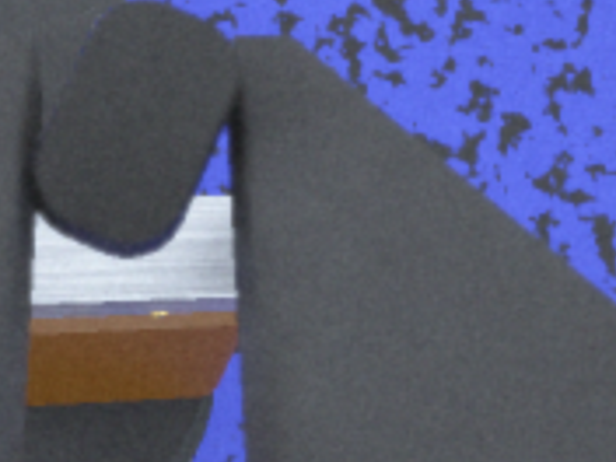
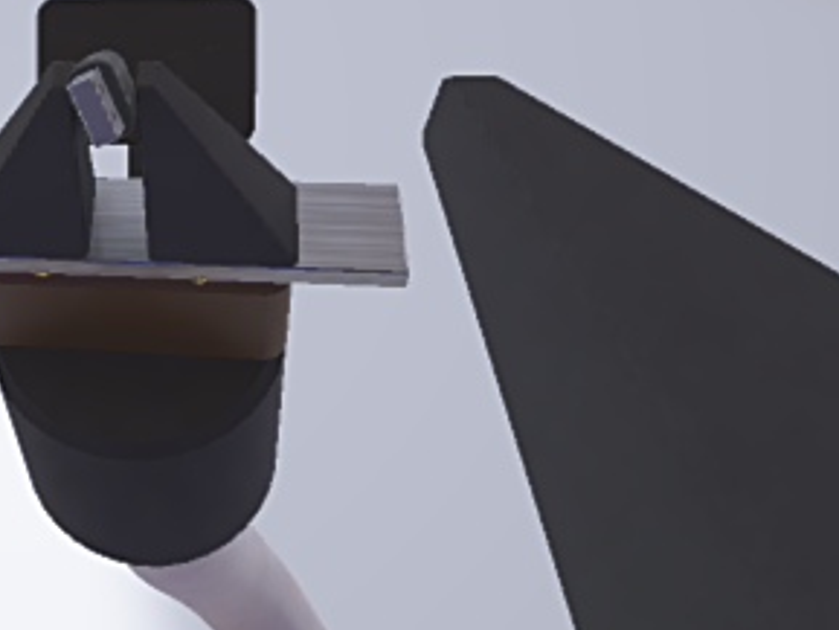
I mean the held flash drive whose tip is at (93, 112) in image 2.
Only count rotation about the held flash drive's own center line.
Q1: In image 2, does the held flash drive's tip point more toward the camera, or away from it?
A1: toward

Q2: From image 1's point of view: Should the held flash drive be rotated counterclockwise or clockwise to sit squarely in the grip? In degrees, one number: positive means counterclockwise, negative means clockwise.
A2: +23.7

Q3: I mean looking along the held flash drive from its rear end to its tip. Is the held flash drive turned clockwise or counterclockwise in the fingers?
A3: clockwise
